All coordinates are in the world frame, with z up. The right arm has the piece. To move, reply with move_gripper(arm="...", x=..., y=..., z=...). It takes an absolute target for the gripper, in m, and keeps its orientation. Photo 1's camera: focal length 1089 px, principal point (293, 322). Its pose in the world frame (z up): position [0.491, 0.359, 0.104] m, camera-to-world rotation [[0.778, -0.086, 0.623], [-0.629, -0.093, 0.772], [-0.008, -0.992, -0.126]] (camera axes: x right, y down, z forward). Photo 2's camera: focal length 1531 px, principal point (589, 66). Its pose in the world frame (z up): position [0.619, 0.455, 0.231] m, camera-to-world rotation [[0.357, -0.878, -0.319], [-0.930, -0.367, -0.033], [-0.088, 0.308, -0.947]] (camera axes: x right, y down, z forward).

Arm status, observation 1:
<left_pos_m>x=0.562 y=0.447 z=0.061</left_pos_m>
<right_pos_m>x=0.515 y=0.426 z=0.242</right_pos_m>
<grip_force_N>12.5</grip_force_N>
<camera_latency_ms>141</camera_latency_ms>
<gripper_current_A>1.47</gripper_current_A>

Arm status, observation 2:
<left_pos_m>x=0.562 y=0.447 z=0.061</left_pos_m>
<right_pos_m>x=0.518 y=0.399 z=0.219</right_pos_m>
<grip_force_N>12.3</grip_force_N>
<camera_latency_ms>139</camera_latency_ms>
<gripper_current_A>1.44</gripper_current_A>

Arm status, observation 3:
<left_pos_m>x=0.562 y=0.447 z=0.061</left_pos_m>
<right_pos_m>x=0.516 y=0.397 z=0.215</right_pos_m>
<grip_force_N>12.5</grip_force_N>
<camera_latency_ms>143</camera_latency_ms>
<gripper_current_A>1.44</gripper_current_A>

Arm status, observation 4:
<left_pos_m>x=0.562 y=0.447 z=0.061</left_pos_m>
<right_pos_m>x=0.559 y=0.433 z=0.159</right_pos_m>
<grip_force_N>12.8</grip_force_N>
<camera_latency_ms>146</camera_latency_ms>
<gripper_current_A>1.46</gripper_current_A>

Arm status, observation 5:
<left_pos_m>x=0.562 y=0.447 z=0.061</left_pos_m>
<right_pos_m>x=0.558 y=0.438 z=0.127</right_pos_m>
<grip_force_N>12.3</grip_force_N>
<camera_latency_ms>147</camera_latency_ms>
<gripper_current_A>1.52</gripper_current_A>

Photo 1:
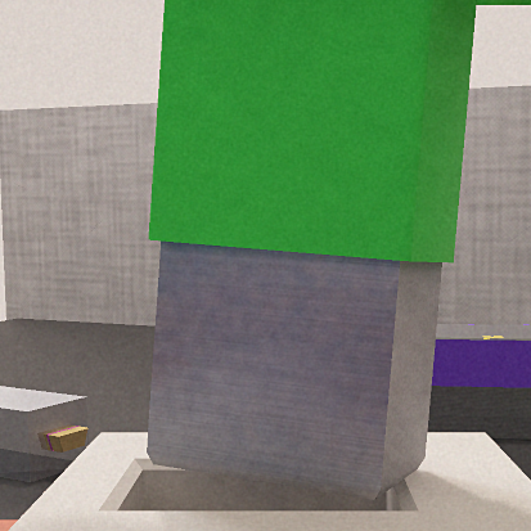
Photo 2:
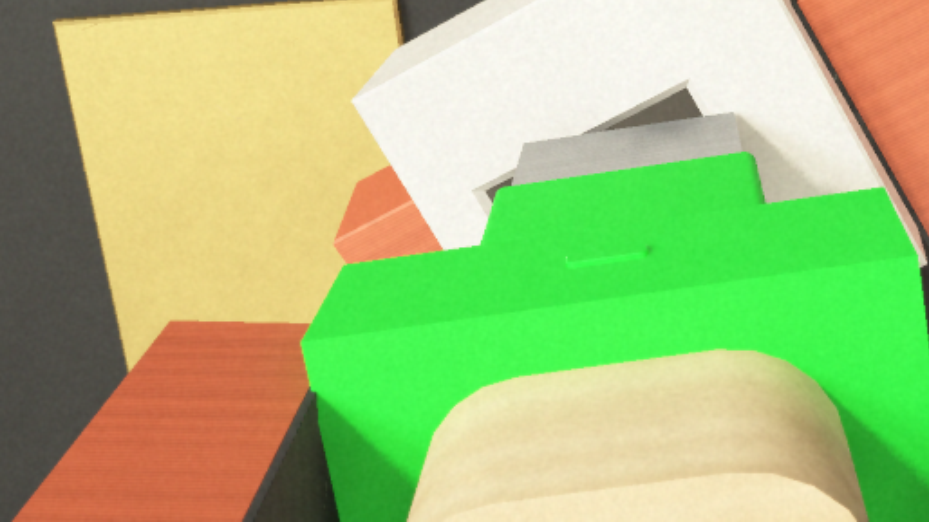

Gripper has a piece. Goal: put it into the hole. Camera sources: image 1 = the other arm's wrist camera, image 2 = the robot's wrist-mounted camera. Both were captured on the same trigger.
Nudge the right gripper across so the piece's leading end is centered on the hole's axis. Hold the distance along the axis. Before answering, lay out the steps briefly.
Now at x=0.558 y=0.438 z=0.127
Move by x=-0.003 y=0.000 z=0.000
x: 0.558 - 0.003 = 0.555
y: 0.438 + 0.000 = 0.438
z: 0.127 + 0.000 = 0.127
So: move_gripper(arm="right", x=0.555, y=0.438, z=0.127)

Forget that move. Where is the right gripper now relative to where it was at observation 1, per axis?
x=0.043 y=0.012 z=-0.115
